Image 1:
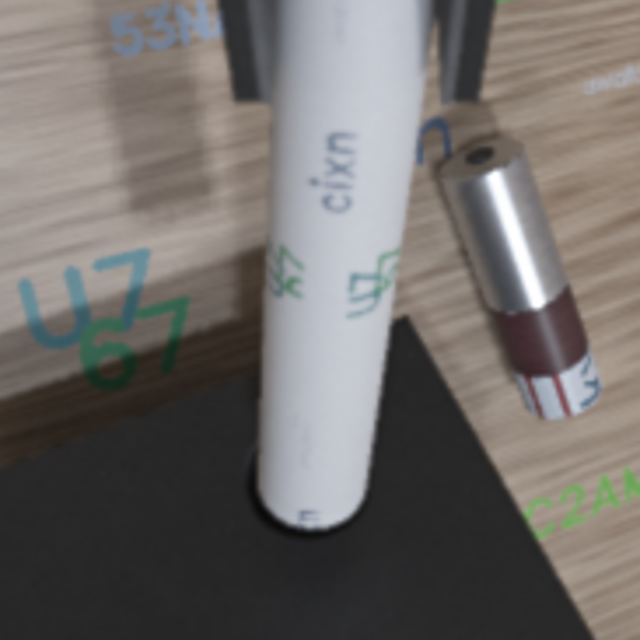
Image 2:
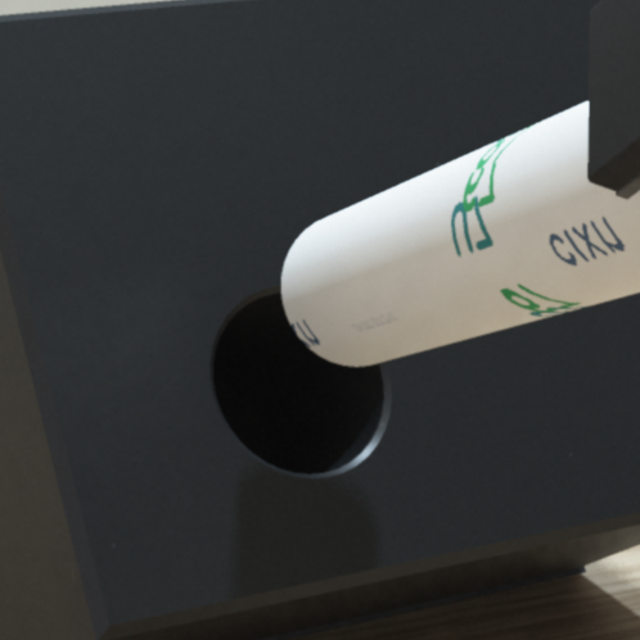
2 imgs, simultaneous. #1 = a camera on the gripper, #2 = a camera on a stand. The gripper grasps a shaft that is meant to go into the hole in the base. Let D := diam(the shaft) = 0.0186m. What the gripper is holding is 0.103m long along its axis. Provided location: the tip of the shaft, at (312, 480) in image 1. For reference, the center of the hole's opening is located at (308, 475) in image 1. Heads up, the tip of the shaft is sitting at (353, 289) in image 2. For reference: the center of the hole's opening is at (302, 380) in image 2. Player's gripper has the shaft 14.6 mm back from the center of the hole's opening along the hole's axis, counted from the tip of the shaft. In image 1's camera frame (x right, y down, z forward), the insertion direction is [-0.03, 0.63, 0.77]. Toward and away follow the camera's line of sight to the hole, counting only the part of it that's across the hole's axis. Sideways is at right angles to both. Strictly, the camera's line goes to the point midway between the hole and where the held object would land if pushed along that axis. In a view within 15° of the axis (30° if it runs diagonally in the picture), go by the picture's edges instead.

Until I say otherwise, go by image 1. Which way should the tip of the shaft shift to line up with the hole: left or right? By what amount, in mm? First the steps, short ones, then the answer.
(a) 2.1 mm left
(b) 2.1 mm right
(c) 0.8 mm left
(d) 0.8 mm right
Tip at (312, 480), hole at (308, 475)
Gap along the axis ≈ 14.6 mm
Pushed straight in, it lands at (312, 513)
Its miss has a component of 4.1 px right
Scale that way ≈ 5.31 px/mm
Offset = 4.1 / 5.31 = 0.8 mm
So: c
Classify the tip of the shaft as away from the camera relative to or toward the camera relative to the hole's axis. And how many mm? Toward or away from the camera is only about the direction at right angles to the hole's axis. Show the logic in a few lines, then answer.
Image 1: tip at (312, 480), hole at (308, 475)
Image 2: tip at (353, 289), hole at (302, 380)
Let g be the gap along the axis, d the offset away from image 1's camera, and s the offset to the right in image 1
s ≈ 0.8 mm
In image 1 it looks -0.8 mm out along the axis: 0.41 g + 0.91 d = -0.8
In image 2 it looks 11.1 mm out along the axis: 0.5 g - 0.58 d - 0.64 s = 11.1
Solving: g = 14.6 mm, d = -7.4 mm
So: Toward, 7.4 mm
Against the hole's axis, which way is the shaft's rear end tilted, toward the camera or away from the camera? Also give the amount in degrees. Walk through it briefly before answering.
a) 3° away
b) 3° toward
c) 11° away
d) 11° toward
If it were straight, the shaft would be seen about 24° from end-on
It's seen about 35° from end-on
Its rear end leans 35 - 24 = 11° away from the camera, so its tip points toward the camera
So: c
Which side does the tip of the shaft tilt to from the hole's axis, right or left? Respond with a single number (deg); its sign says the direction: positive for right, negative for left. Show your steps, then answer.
Tip at (312, 480)
50 mm back along its center line: (331, 271)
If it were straight, that would be at (311, 324)
The difference has a component of 20.5 px right
At about 7.21 px/mm, that's 20.5 / 7.21 = 2.8 mm
Its rear end leans asin(2.8 / 50) = 3° that way, so its tip points left
So: -3
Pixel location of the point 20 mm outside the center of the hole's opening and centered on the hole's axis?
(307, 427)
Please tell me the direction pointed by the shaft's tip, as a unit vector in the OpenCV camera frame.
[-0.08, 0.77, 0.63]
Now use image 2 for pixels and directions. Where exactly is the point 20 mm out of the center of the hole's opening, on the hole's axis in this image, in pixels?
(374, 335)
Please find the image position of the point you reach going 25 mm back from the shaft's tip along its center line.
(437, 260)
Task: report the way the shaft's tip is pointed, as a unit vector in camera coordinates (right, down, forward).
[-0.31, 0.12, 0.94]
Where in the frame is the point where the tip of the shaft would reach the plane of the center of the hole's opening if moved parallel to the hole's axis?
(302, 324)
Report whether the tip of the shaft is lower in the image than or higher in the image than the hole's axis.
Higher
